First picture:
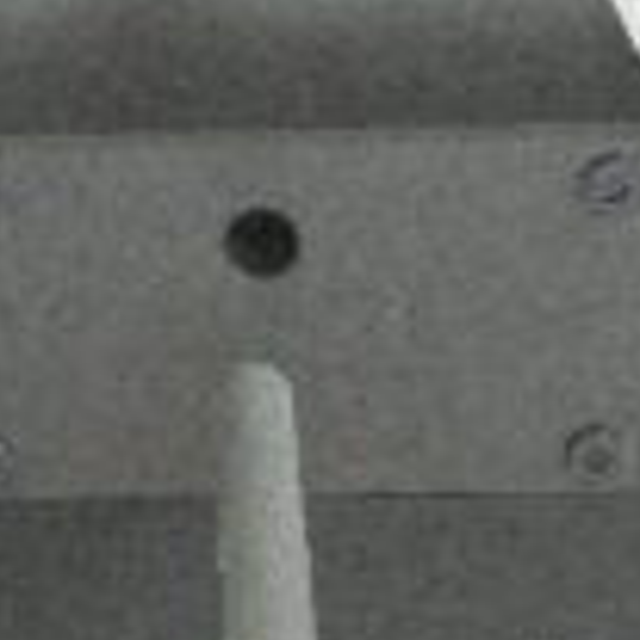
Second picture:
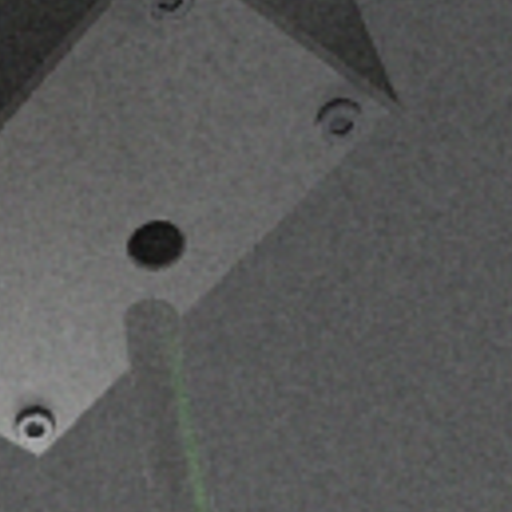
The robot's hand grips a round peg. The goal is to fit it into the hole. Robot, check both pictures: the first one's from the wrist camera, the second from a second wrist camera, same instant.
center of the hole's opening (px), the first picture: (261, 246)
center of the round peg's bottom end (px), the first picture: (253, 396)
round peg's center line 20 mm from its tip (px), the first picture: (260, 502)
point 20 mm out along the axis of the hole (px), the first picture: (265, 331)
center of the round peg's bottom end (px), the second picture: (150, 320)
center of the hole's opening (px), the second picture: (156, 245)
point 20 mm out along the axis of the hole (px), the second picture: (176, 339)
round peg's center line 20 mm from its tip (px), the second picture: (169, 430)
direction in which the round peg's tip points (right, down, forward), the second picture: [-0.05, -0.67, 0.74]
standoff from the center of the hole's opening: 21.8 mm
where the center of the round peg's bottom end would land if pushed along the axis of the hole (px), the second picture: (130, 218)
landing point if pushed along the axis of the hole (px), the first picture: (249, 300)
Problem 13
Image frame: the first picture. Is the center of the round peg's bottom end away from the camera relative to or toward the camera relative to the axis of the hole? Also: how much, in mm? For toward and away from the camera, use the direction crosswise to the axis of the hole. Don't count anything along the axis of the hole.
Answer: 5.5 mm away
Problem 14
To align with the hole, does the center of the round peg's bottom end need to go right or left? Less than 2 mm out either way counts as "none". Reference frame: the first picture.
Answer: none
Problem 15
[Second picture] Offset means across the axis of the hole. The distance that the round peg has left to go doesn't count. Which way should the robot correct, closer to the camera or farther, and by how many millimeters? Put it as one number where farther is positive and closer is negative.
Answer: +5.0 mm
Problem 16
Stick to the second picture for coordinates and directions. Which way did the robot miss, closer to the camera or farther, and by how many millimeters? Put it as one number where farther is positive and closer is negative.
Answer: -5.0 mm
